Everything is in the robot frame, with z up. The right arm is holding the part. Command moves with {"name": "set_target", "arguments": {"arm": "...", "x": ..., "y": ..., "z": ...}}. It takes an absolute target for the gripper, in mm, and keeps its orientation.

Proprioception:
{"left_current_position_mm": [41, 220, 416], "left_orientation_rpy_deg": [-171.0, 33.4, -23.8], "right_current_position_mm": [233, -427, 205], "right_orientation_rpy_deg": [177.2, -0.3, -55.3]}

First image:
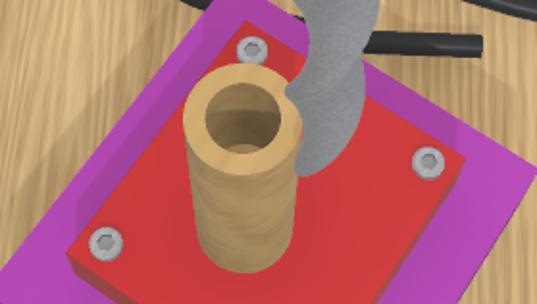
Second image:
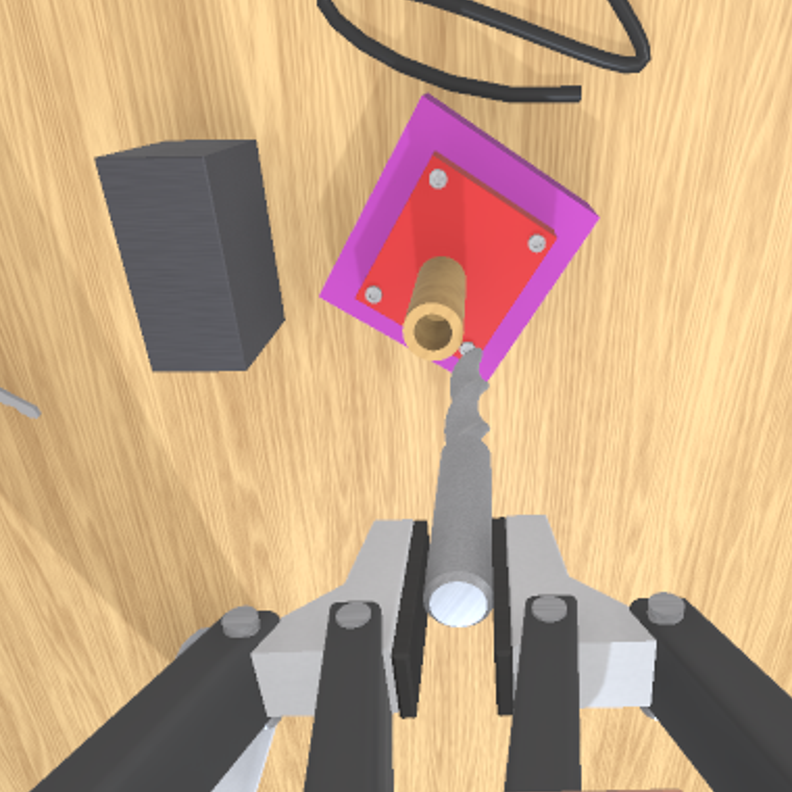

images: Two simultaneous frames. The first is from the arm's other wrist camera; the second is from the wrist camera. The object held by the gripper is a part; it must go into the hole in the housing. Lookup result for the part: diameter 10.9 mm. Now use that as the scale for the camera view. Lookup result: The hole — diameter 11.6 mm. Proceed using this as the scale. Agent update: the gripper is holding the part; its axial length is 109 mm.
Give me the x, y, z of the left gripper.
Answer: [41, 220, 416]

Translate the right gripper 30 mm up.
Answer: {"name": "set_target", "arguments": {"arm": "right", "x": 233, "y": -427, "z": 235}}
